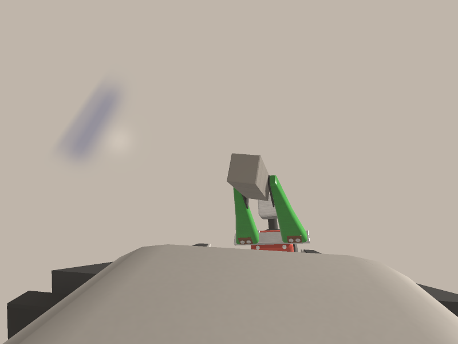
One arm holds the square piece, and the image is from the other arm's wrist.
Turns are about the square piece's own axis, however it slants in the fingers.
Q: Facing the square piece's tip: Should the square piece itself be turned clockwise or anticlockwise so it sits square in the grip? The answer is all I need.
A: anticlockwise
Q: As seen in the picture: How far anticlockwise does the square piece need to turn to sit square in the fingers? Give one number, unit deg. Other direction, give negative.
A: +12
